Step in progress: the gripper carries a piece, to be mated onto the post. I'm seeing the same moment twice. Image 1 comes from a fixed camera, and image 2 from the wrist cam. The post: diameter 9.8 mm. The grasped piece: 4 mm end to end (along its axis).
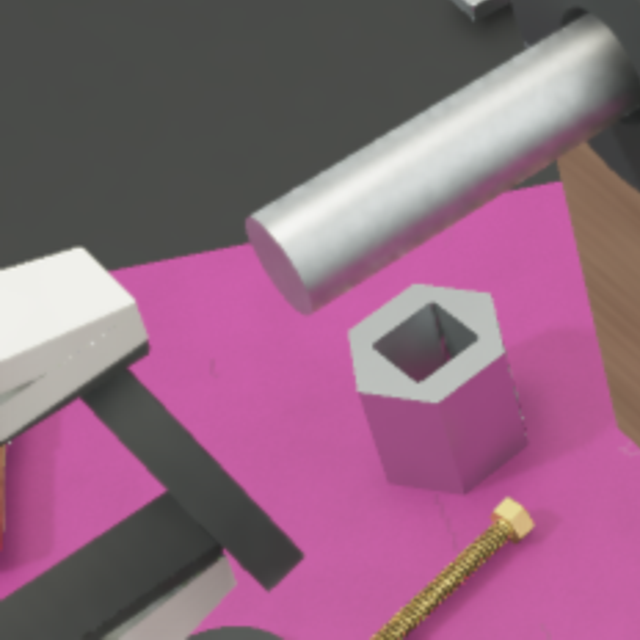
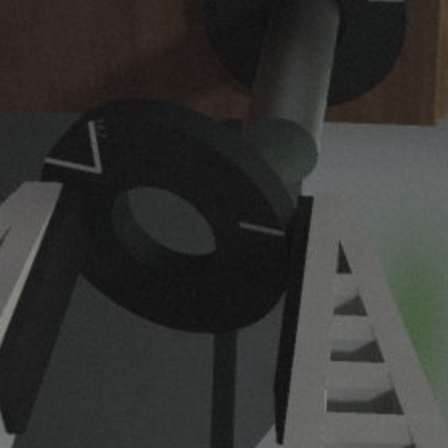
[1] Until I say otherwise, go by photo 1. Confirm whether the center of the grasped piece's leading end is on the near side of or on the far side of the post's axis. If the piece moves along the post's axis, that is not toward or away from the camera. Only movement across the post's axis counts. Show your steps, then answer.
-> Photo 1: leading end at (184, 428), post at (278, 266)
Photo 2: leading end at (178, 211), post at (278, 152)
Let g be the gap along the axis, d the offset away from photo 1's camera, and s the offset downward in photo 1
s ≈ 7.3 mm
In photo 1 it looks 13.4 mm out along the axis: 0.97 g + 0.23 d = 13.4
In photo 2 it looks -9.7 mm across the axis (right is positive): -0.84 d - 0.54 s = -9.7
Solving: g = 12.2 mm, d = 6.9 mm
Answer: far side
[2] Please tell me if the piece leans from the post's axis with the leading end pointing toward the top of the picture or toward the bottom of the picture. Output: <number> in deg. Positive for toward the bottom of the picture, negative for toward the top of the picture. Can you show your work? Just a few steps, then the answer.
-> Leading end at (184, 428)
10 mm back along its center line: (90, 514)
If it were straight, that would be at (77, 496)
The difference has a component of 22.3 px toward the bottom of the picture
At about 12.13 px/mm, that's 22.3 / 12.13 = 1.8 mm
Its tail end leans asin(1.8 / 10) = 10° that way, so its leading end points toward the top of the picture
Answer: -10
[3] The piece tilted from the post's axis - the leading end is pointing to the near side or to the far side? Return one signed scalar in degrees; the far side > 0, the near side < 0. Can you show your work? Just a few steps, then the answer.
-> If it were straight, the piece would be seen about 80° from end-on
It's seen about 90° from end-on
Its tail end leans 90 - 80 = 10° to the far side, so its leading end points to the near side
Answer: -10
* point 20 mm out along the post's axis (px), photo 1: (63, 399)
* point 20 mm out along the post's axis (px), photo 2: (257, 255)
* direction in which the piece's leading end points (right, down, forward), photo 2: [0.27, -0.63, 0.72]
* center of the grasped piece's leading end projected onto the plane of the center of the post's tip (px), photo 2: (196, 151)
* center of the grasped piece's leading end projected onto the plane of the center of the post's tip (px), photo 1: (308, 349)
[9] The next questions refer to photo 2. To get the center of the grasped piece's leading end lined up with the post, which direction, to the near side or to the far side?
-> near side
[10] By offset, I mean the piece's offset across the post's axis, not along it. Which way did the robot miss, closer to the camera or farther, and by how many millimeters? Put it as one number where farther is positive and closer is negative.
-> +3.1 mm
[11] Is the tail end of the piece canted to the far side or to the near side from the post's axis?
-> far side
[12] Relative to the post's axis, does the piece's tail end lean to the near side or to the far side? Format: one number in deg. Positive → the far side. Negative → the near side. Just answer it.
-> 5
